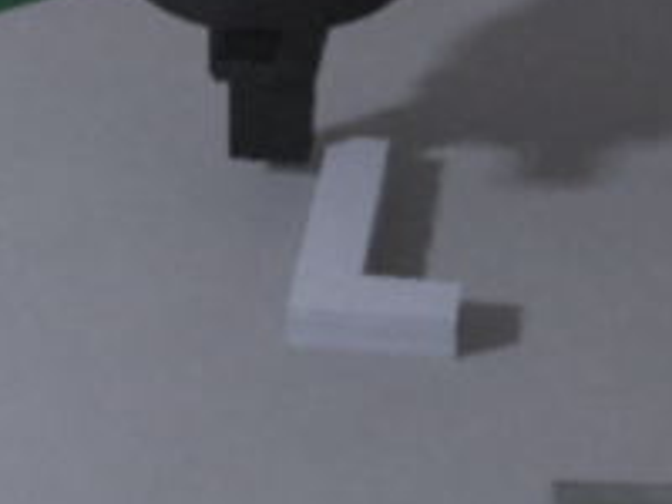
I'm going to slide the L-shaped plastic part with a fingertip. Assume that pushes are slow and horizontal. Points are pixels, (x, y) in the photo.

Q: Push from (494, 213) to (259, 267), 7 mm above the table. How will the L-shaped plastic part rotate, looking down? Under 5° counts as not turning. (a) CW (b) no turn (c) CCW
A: c
